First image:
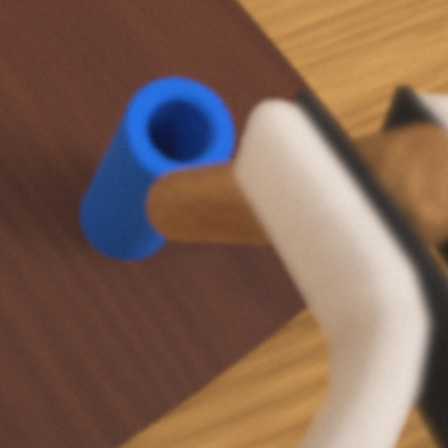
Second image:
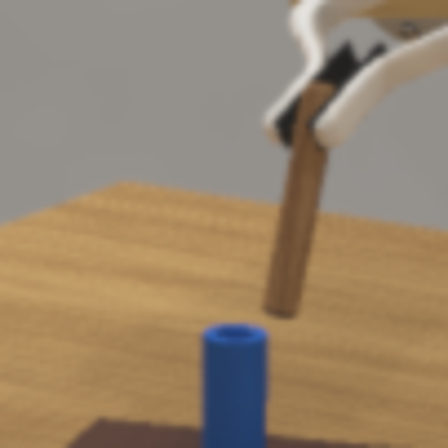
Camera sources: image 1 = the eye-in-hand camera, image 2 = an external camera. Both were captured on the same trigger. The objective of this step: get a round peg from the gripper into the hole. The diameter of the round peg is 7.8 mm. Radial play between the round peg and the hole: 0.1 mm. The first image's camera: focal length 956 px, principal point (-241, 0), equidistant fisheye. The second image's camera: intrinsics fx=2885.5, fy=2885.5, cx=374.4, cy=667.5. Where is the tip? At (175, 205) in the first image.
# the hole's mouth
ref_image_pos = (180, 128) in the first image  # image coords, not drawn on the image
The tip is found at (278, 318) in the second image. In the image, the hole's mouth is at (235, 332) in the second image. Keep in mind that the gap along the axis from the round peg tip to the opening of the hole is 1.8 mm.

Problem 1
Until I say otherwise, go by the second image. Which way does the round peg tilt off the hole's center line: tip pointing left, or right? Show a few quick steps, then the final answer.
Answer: Tip at (278, 318)
30 mm back along its center line: (305, 175)
If it were straight, that would be at (280, 175)
The difference has a component of 25.6 px right
At about 4.86 px/mm, that's 25.6 / 4.86 = 5.3 mm
Its rear end leans asin(5.3 / 30) = 10° that way, so its tip points left
Final answer: left
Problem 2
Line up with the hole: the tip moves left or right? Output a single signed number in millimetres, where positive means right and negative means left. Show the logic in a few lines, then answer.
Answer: Tip at (278, 318), hole at (235, 332)
Gap along the axis ≈ 1.8 mm
Pushed straight in, it lands at (278, 326)
Its miss has a component of 42.7 px right
Scale that way ≈ 4.82 px/mm
Offset = 42.7 / 4.82 = 8.9 mm
Final answer: -8.9
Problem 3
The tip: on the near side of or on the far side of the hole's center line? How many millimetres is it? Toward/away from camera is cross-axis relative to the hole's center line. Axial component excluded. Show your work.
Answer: The second image: tip at (278, 318), hole at (235, 332)
The first image: tip at (175, 205), hole at (180, 128)
Let g be the gap along the axis, d the offset away from the second image's camera, and s the offset to the right in the second image
s ≈ 8.9 mm
In the second image it looks 3.1 mm out along the axis: 0.96 g + 0.28 d = 3.1
In the first image it looks 4.0 mm across the axis (right is positive): 0.99 d - 0.13 s = 4.0
Solving: g = 1.7 mm, d = 5.2 mm
Final answer: far side, 5.2 mm
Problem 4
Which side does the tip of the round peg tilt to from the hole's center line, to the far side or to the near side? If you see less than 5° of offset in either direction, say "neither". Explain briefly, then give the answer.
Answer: If it were straight, the round peg would be seen about 74° from end-on
It's seen about 91° from end-on
Its rear end leans 91 - 74 = 17° to the far side, so its tip points to the near side
Final answer: near side
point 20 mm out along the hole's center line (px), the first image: (230, 42)
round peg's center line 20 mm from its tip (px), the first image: (252, 200)
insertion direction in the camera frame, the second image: [-0.03, 0.92, 0.39]
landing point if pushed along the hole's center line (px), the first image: (171, 210)
